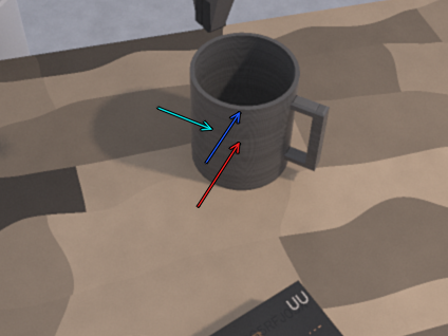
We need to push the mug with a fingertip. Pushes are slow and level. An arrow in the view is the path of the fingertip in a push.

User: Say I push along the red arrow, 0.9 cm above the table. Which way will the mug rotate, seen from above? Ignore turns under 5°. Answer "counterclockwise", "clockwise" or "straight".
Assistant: clockwise
